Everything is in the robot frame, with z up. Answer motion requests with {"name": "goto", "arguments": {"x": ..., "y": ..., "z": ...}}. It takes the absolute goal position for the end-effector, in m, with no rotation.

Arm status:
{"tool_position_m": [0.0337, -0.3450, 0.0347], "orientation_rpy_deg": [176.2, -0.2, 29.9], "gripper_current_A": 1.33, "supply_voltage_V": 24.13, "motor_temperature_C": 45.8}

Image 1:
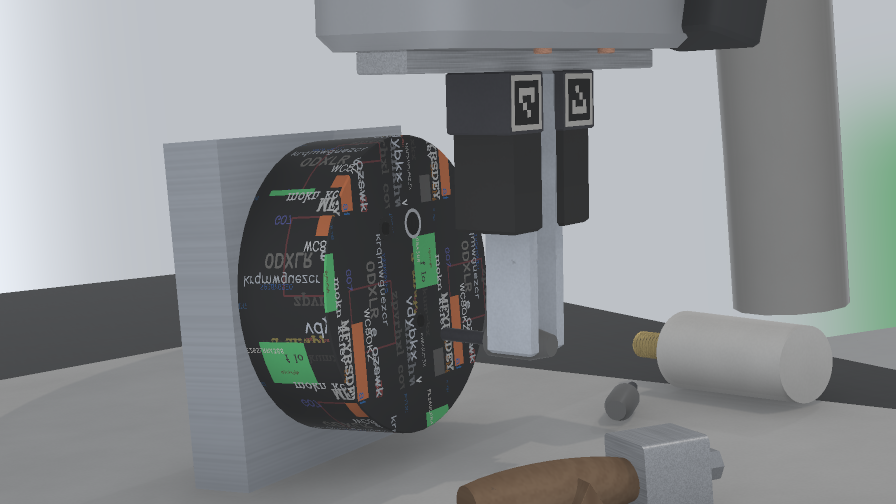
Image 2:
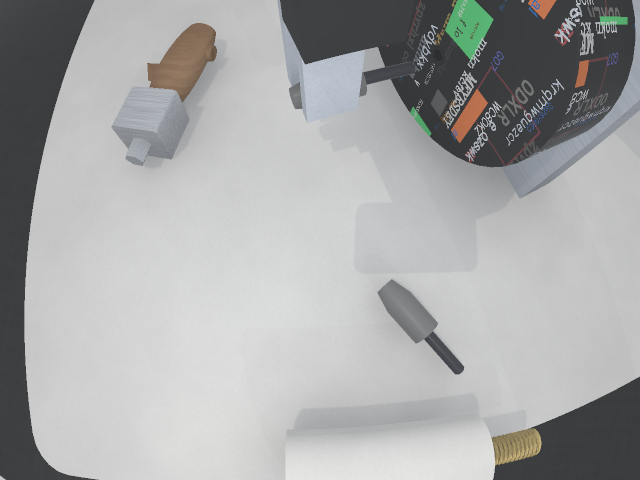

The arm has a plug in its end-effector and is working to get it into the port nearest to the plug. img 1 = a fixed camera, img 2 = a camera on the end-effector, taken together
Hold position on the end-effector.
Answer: {"name": "goto", "arguments": {"x": 0.0337, "y": -0.3450, "z": 0.0347}}
